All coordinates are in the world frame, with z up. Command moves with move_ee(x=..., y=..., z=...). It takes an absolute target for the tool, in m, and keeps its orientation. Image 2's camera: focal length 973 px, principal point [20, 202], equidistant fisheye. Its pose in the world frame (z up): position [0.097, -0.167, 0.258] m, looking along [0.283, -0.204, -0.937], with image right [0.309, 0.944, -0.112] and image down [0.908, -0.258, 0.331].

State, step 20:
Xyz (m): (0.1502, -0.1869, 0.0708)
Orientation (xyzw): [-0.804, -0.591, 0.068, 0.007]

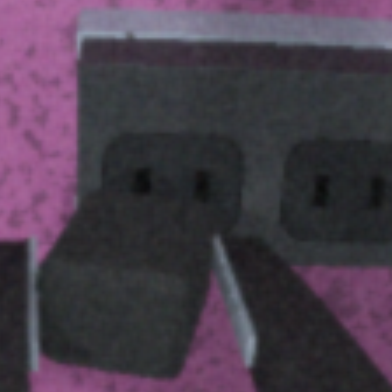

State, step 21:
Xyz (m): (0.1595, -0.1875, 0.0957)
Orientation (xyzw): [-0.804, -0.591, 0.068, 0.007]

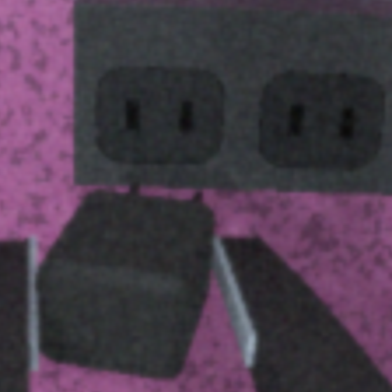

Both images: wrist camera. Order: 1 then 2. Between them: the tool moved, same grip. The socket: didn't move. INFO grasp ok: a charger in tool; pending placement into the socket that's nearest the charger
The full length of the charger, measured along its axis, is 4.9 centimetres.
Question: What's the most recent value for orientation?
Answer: [-0.804, -0.591, 0.068, 0.007]
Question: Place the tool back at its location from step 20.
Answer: move_ee(x=0.1502, y=-0.1869, z=0.0708)
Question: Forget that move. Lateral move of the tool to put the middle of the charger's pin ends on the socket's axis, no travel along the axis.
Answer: move_ee(x=0.1559, y=-0.1873, z=0.0960)
